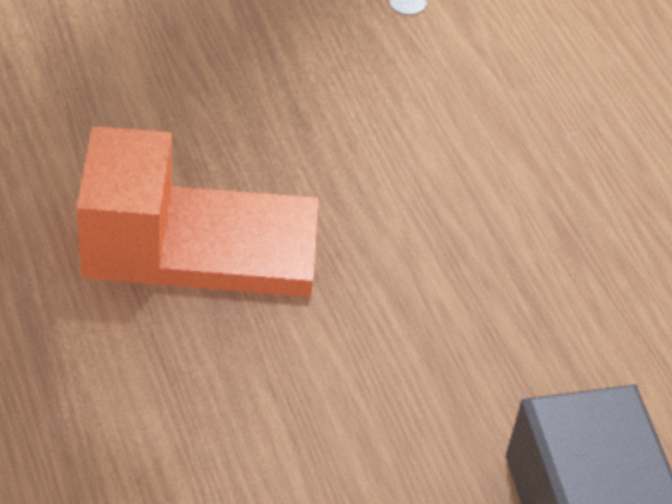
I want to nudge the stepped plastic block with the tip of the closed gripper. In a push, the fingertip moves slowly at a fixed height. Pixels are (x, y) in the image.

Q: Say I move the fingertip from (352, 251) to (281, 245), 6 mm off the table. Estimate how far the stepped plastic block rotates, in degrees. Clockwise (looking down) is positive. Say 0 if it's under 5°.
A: 0

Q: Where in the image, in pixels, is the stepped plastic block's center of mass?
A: (163, 217)

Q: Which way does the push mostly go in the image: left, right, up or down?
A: left
